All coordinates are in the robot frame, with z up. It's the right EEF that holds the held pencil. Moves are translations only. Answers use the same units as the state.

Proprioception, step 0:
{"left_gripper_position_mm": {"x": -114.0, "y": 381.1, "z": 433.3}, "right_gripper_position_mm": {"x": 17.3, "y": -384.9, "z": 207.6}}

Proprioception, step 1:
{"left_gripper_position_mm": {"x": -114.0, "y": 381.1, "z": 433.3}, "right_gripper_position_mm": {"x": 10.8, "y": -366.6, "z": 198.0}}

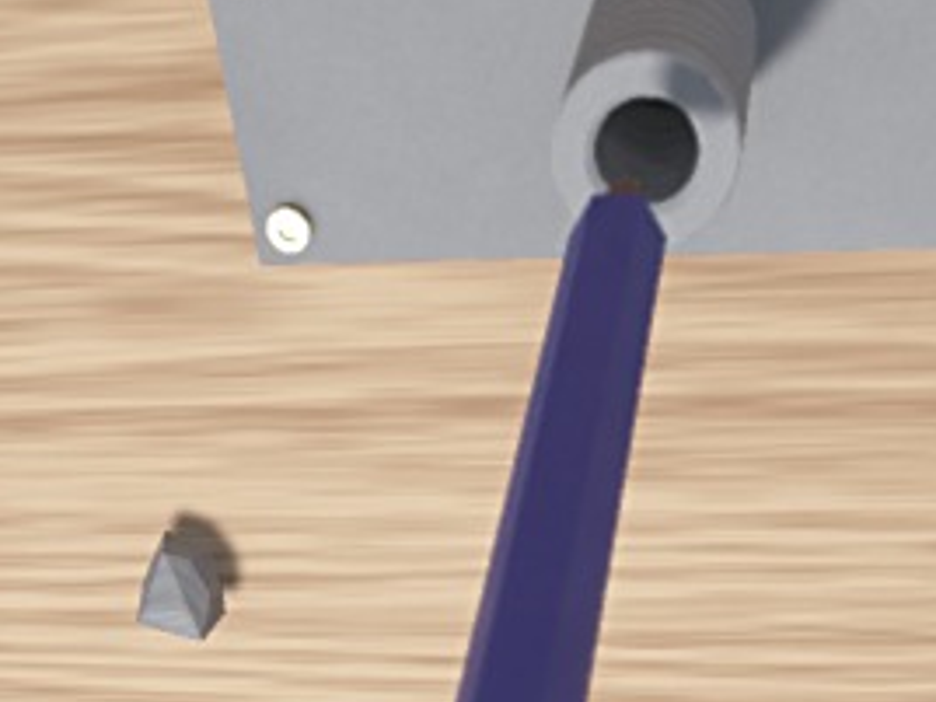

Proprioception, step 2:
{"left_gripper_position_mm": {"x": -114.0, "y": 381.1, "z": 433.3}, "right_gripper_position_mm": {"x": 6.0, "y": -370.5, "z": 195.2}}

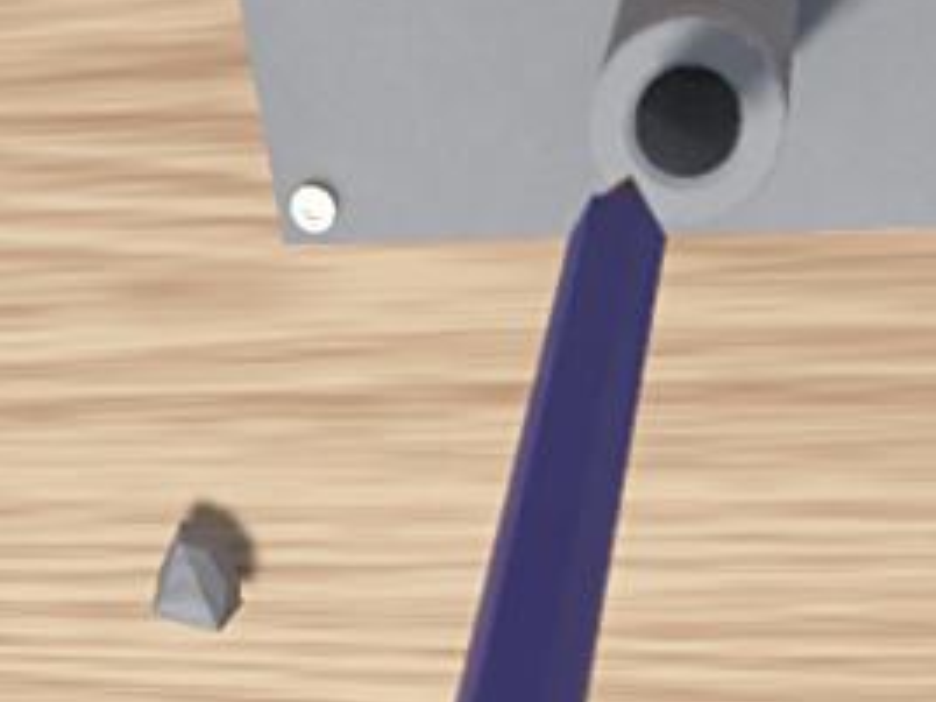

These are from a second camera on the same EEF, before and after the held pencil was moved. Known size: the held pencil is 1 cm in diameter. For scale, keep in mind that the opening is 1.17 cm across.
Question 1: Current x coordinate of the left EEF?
-114.0 mm
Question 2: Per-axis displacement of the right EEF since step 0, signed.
{"x": -11.3, "y": 14.4, "z": -12.4}
